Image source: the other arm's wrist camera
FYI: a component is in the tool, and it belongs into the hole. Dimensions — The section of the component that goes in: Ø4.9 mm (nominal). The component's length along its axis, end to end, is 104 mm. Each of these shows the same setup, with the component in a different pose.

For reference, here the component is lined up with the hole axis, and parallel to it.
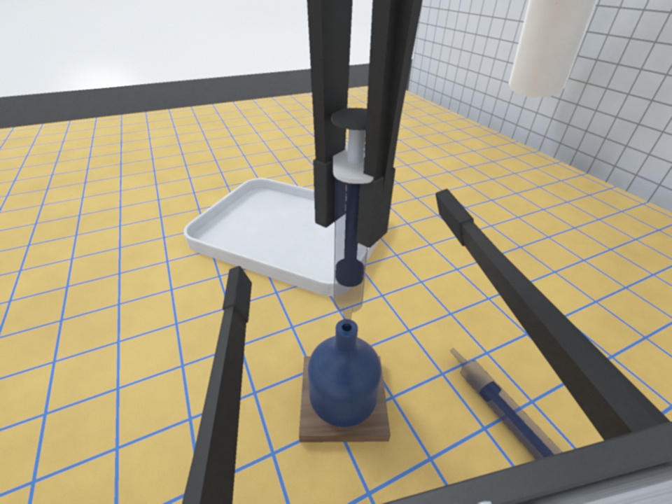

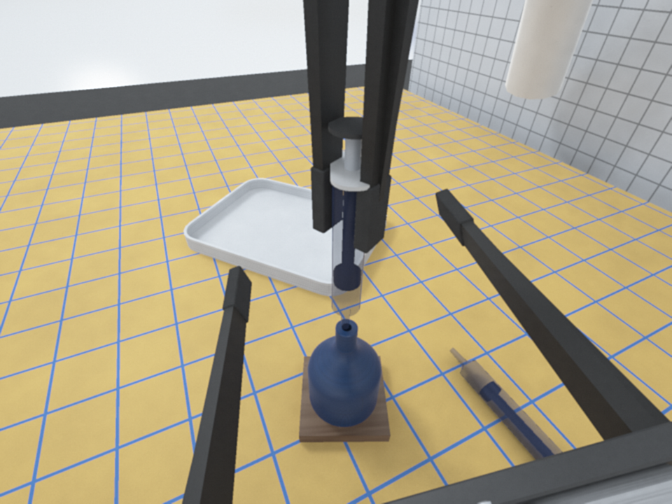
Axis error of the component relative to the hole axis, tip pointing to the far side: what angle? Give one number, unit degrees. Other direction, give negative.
0
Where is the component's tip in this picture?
[344, 326]
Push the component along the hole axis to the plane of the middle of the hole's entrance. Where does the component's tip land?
[344, 326]
